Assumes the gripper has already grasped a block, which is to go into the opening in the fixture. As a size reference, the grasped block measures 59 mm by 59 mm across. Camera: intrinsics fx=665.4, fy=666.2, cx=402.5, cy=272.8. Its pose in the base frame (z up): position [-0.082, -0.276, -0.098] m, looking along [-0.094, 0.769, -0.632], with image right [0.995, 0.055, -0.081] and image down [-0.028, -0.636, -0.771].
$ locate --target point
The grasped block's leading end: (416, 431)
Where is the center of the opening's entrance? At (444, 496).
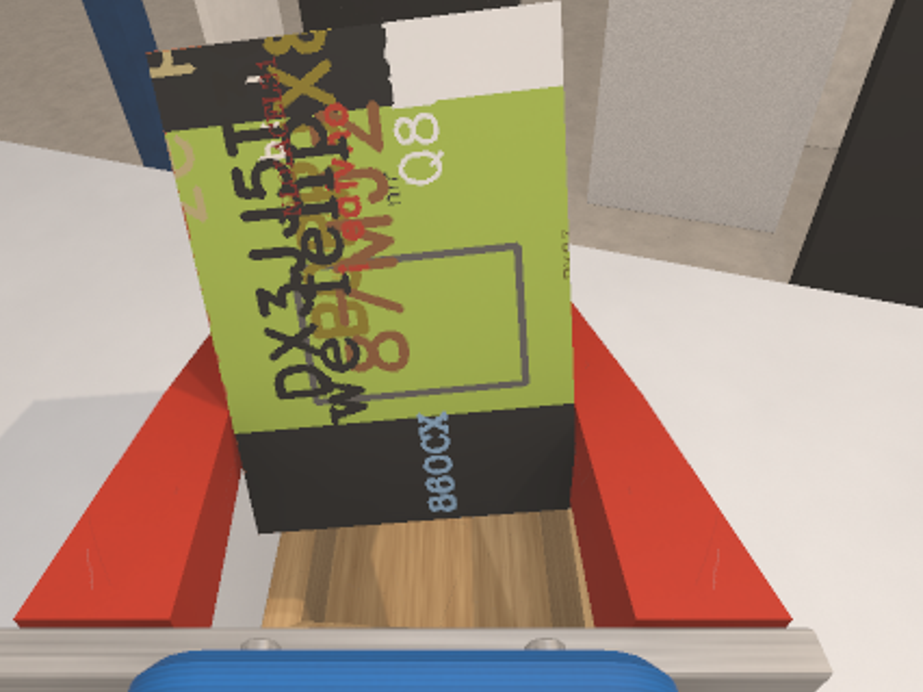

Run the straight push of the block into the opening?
No. Swing the block's rear end 8° right and 19° closer to the camera, pivoting on its leading end. Twist it 3° clockwise, as seen from its rear end. Move the block 7.3 mm right. Then slide it straight in.

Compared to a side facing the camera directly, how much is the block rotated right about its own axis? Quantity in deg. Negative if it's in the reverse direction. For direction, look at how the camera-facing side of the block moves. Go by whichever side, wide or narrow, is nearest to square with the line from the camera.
-4

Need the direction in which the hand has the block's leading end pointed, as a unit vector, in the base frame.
[0.06, -0.33, -0.94]

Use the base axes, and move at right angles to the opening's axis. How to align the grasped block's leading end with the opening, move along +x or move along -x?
+x

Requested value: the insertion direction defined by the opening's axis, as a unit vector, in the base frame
[-0.08, 0.00, -1.00]

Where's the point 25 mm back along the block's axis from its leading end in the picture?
(403, 330)

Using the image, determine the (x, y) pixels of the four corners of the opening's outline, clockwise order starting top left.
(337, 395), (553, 404), (588, 633), (300, 617)

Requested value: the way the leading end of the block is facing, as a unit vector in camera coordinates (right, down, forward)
[0.12, 0.94, 0.33]

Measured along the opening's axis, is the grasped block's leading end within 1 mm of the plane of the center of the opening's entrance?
no

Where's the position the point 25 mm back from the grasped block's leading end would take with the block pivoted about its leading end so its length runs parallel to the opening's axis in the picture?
(417, 354)

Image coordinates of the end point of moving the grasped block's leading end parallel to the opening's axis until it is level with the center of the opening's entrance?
(414, 495)

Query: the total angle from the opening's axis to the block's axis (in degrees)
21
